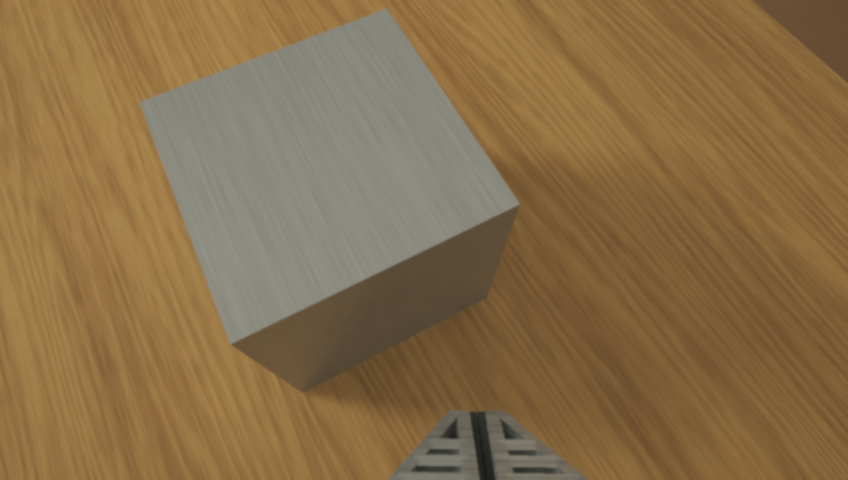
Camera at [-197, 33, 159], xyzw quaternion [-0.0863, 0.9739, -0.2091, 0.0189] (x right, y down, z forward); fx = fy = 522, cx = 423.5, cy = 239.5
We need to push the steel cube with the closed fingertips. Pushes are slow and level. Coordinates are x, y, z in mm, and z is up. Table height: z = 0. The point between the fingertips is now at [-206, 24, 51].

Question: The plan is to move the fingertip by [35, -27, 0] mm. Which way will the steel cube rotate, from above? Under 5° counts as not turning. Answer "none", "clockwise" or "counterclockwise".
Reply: clockwise

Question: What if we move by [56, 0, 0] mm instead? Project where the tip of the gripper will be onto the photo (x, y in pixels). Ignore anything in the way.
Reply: [202, 378]
